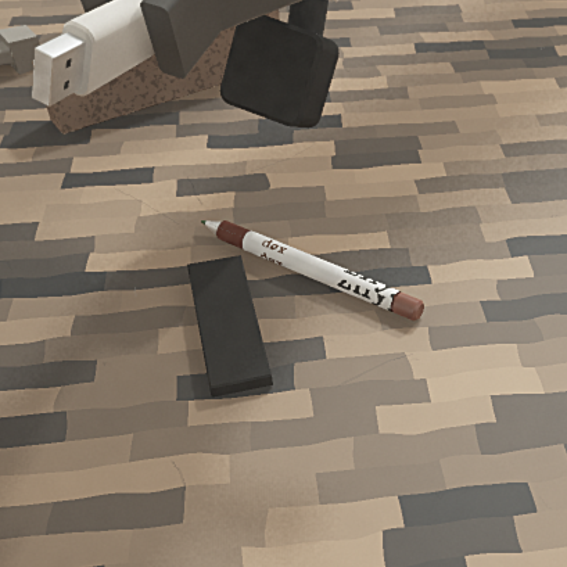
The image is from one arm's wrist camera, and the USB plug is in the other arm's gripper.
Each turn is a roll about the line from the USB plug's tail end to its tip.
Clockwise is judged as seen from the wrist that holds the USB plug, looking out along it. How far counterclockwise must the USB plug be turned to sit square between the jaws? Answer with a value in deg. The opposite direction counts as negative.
-11

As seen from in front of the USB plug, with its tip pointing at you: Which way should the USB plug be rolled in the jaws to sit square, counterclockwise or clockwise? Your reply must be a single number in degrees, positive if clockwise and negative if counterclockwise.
-11
